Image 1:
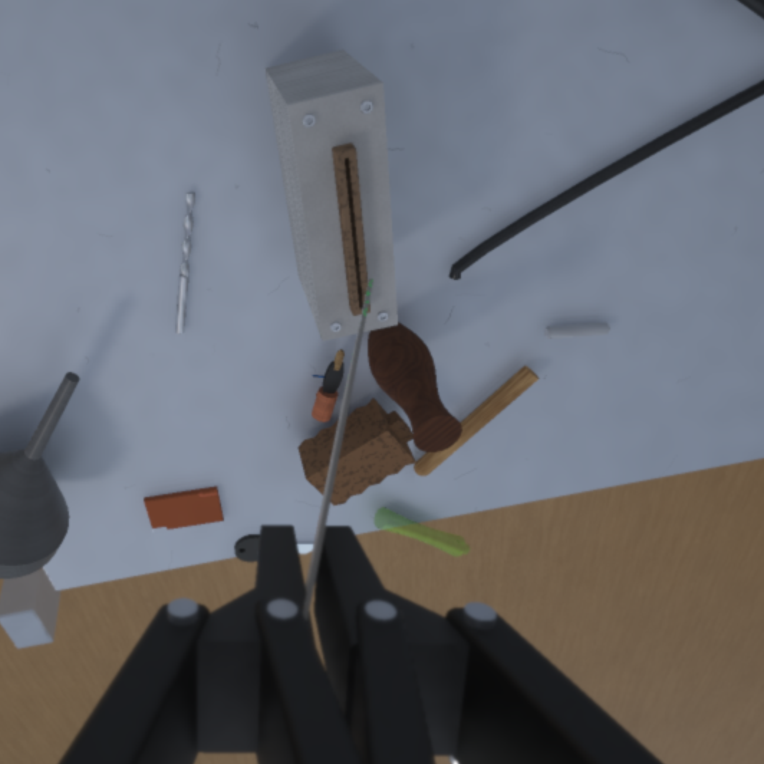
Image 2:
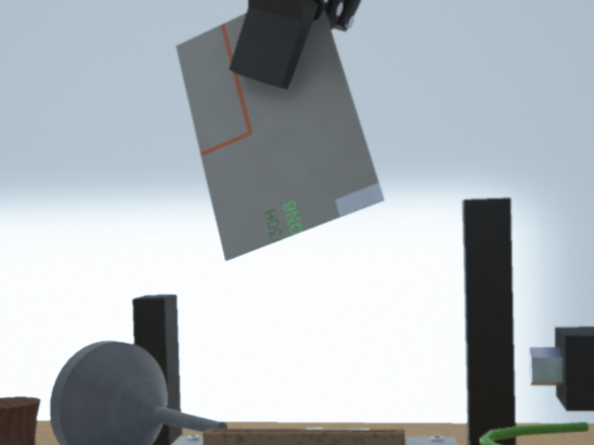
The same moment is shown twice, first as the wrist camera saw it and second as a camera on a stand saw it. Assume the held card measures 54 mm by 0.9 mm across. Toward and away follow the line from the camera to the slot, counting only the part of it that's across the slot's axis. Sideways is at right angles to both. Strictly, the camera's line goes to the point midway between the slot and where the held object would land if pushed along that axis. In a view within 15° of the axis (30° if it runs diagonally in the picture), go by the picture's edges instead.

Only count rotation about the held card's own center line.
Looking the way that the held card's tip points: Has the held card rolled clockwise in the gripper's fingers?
No
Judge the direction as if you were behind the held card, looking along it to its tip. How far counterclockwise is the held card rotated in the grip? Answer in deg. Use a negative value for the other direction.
2
